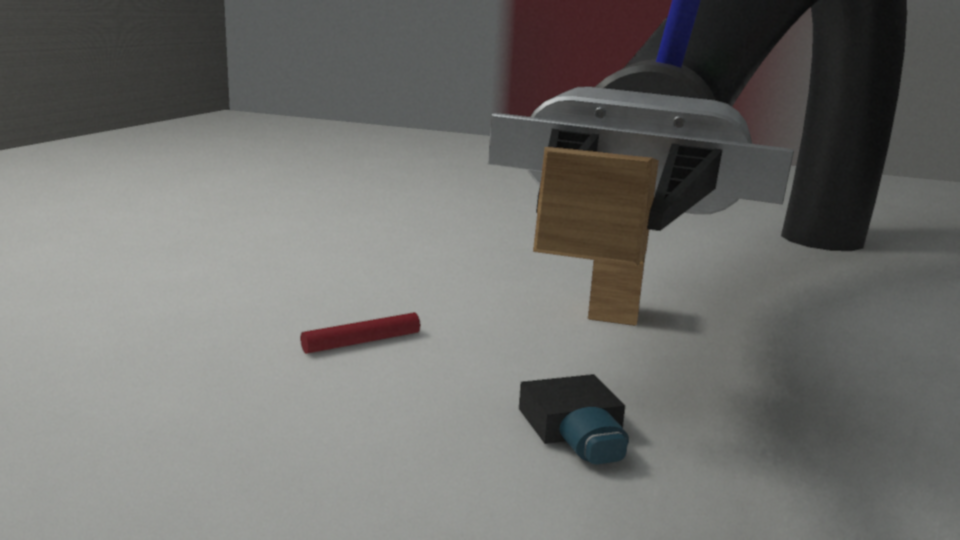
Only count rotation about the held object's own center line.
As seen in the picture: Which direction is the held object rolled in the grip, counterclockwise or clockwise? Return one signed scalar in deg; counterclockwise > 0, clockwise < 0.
2
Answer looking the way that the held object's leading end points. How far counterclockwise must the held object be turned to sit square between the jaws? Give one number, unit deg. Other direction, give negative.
2
